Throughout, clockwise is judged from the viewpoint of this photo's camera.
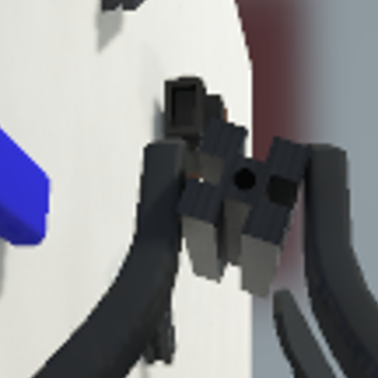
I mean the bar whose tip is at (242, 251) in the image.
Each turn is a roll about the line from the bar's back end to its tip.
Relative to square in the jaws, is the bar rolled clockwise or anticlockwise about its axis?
Clockwise
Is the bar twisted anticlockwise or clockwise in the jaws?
Clockwise
